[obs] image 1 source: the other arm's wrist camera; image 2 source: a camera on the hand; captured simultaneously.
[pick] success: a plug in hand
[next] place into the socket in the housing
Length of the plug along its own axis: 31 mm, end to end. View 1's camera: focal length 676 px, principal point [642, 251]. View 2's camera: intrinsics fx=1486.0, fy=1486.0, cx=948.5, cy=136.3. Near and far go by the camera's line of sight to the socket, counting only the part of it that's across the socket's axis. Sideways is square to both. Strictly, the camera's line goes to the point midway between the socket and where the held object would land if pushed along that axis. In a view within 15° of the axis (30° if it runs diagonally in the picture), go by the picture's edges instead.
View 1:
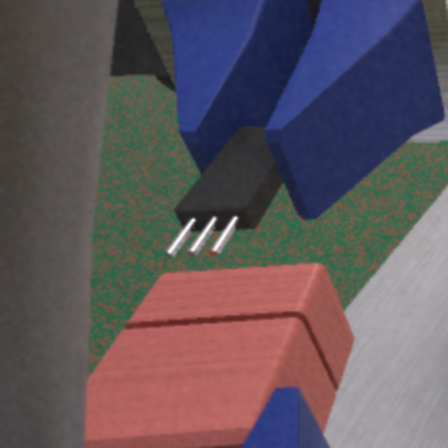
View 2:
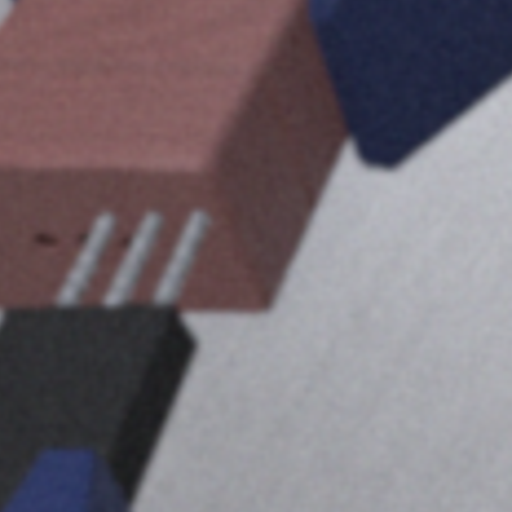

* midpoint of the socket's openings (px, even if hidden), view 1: [263, 308]
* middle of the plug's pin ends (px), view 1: [191, 254]
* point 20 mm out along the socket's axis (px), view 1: [311, 211]
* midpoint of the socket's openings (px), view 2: [89, 243]
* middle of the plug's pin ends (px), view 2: [154, 219]
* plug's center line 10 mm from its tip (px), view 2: [85, 365]
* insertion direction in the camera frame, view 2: [0.01, -0.67, 0.74]
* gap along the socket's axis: 4 mm
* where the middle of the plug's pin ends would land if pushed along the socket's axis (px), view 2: [180, 172]
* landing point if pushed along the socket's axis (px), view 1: [177, 275]
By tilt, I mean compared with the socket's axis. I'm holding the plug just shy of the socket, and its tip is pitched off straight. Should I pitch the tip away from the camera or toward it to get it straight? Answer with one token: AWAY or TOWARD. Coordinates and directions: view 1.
AWAY
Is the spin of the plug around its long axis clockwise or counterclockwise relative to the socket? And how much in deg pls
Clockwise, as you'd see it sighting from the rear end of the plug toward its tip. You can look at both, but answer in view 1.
counterclockwise, 2.0°
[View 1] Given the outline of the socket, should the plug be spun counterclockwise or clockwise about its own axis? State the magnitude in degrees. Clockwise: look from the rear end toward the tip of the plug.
clockwise, 2.0°
